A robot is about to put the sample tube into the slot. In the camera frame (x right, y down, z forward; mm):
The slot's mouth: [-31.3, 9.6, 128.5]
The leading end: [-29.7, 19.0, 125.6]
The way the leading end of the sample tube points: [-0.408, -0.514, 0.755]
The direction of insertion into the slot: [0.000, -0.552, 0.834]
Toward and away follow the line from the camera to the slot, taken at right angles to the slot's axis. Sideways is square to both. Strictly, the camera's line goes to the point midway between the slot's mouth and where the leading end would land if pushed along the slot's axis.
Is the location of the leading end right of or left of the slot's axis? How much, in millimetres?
4 mm right
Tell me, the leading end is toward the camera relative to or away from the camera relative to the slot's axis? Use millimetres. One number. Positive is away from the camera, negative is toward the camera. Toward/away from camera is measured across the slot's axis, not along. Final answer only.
5
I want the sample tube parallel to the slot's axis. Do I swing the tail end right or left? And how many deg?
23° left
